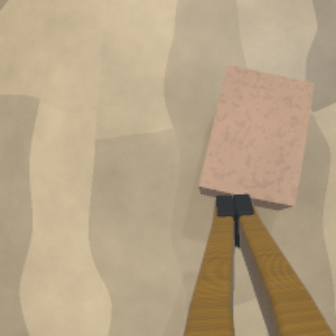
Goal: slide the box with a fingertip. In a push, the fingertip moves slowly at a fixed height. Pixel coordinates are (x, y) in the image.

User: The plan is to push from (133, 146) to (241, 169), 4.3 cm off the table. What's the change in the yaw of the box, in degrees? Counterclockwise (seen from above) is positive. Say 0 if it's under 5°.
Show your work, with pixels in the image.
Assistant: In the image, it goes mostly right.
The center of mass is at (255, 142). Projected to the push's height, it's at (258, 135).
The push's line passes below the center of mass.
Pushing right, below the center of mass, turns it counterclockwise.
Answer: 32
